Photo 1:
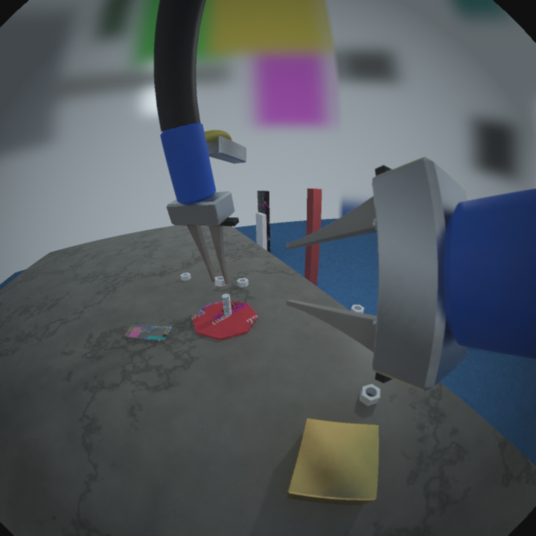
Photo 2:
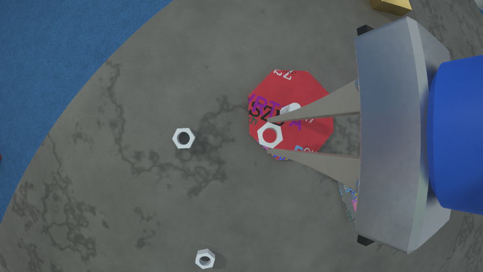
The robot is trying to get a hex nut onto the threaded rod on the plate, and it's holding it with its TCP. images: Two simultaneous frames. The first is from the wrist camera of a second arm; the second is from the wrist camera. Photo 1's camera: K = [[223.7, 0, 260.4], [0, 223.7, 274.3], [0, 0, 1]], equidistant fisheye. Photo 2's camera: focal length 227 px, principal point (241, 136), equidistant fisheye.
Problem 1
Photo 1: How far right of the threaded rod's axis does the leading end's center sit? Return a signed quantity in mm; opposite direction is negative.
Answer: -5
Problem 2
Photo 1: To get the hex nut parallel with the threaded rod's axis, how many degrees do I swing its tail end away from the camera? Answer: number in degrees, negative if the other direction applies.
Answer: -6
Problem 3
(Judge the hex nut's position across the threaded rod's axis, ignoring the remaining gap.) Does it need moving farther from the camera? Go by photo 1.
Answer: No.
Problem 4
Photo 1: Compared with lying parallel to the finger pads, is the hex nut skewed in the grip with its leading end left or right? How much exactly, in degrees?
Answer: Unclear from this view: probably between 20 deg left and 23 deg right. A closer look or another angle would help.
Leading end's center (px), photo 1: (220, 284)
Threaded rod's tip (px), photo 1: (225, 295)
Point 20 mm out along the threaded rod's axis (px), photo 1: (224, 280)
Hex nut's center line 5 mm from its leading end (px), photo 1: (220, 281)
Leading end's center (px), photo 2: (269, 136)
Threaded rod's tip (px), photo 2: (295, 109)
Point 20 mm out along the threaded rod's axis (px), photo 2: (305, 105)
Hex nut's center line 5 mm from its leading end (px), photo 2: (269, 135)
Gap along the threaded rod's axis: 2 mm
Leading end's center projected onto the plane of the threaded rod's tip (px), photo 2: (268, 136)
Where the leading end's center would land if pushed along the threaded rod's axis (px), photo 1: (220, 285)
